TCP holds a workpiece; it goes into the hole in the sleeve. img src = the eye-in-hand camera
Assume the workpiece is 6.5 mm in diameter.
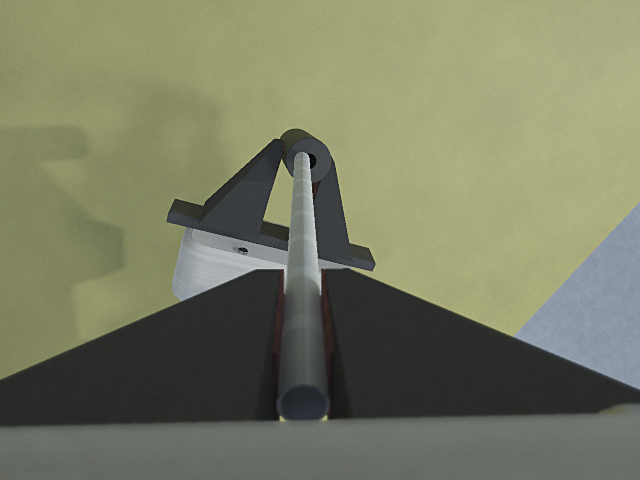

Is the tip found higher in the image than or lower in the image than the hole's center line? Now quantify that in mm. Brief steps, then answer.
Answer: Tip at [302, 159], hole at [308, 161]
Gap along the axis ≈ 6.9 mm
Pushed straight in, it lands at [300, 157]
Its miss has a component of 4.2 px up in the image
Scale that way ≈ 2.22 px/mm
Offset = 4.2 / 2.22 = 1.9 mm
Answer: Higher, 1.9 mm

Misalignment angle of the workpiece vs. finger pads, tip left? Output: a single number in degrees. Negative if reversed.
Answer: 0

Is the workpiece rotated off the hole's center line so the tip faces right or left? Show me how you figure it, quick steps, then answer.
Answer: Tip at [302, 159]
50 mm back along its center line: [302, 190]
If it were straight, that would be at [320, 181]
The difference has a component of 18.4 px left
At about 3.0 px/mm, that's 18.4 / 3.0 = 6.1 mm
Its rear end leans asin(6.1 / 50) = 7° that way, so its tip points right
Answer: Right

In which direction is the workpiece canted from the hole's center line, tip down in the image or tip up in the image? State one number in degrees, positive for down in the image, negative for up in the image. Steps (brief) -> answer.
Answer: Tip at [302, 159]
50 mm back along its center line: [302, 190]
If it were straight, that would be at [320, 181]
The difference has a component of 8.3 px down in the image
At about 2.99 px/mm, that's 8.3 / 2.99 = 2.8 mm
Its rear end leans asin(2.8 / 50) = 3° that way, so its tip points up in the image
Answer: -3

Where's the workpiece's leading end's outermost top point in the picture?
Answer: [301, 152]

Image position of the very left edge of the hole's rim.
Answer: [300, 161]
